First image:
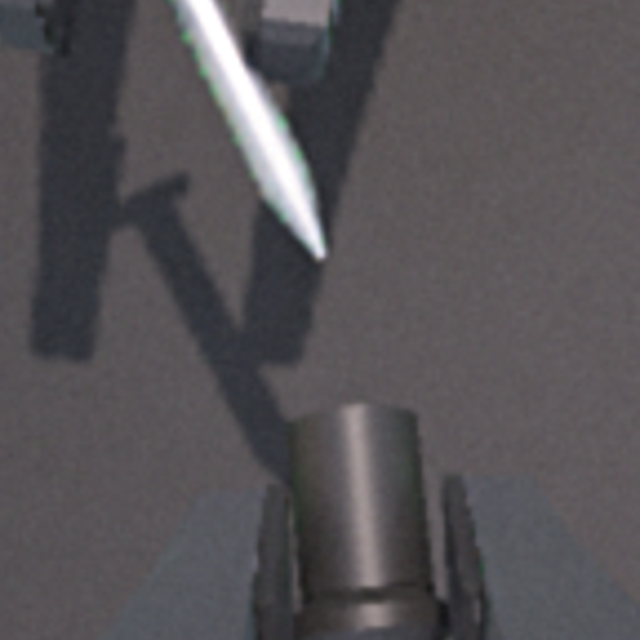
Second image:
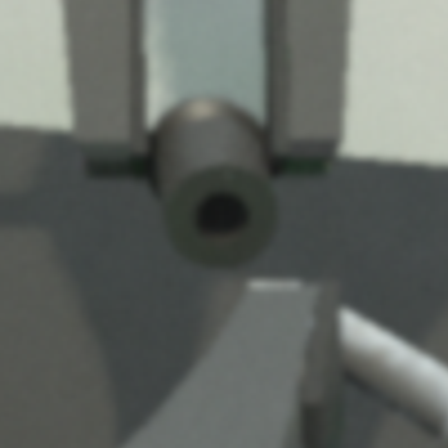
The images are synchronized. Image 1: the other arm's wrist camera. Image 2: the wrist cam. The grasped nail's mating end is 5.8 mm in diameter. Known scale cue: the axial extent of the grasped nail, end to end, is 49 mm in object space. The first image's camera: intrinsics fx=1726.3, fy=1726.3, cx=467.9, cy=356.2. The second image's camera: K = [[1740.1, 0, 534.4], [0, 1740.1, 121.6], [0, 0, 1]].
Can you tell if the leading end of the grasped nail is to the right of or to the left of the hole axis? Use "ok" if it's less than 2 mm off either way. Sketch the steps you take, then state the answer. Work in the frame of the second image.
Tip at (250, 286), hole at (222, 217)
Gap along the axis ≈ 18.5 mm
Pushed straight in, it lands at (234, 224)
Its miss has a component of 10.1 px to the right
Scale that way ≈ 8.57 px/mm
Offset = 10.1 / 8.57 = 1.2 mm
=> ok

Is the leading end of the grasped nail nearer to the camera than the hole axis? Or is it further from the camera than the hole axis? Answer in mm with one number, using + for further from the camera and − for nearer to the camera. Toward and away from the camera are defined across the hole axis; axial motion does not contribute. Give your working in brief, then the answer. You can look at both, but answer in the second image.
The second image: tip at (250, 286), hole at (222, 217)
The first image: tip at (322, 258), hole at (351, 423)
Let g be the gap along the axis, d the offset away from the second image's camera, and s the offset to the right in the second image
s ≈ 1.2 mm
In the second image it looks 8.1 mm out along the axis: 0.38 g + 0.93 d - 0.01 s = 8.1
In the first image it looks 17.7 mm out along the axis: 0.97 g - 0.25 d + 0.06 s = 17.7
Solving: g = 18.5 mm, d = 1.2 mm
=> 1.2

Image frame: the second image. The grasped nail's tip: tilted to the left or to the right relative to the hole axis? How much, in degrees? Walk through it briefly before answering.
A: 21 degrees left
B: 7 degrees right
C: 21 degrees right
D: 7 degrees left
Tip at (250, 286)
30 mm back along its center line: (392, 373)
If it were straight, that would be at (285, 416)
The difference has a component of 115.2 px to the right
At about 10.71 px/mm, that's 115.2 / 10.71 = 10.8 mm
Its back end leans asin(10.8 / 30) = 21° that way, so its tip points to the left
=> A

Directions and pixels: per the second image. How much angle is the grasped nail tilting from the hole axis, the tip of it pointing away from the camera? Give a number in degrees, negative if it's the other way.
0
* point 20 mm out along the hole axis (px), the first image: (334, 241)
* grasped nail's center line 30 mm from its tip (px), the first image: (203, 16)
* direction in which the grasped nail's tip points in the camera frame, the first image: [0.44, 0.88, -0.16]
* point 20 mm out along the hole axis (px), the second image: (239, 285)
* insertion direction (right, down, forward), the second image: [-0.26, -0.32, 0.91]
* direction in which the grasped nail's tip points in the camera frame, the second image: [-0.58, -0.20, 0.79]
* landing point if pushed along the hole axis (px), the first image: (337, 427)

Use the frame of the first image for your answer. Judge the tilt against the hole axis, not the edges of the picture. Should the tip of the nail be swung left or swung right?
It should be swung left.

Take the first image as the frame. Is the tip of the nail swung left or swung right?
It's swung right.
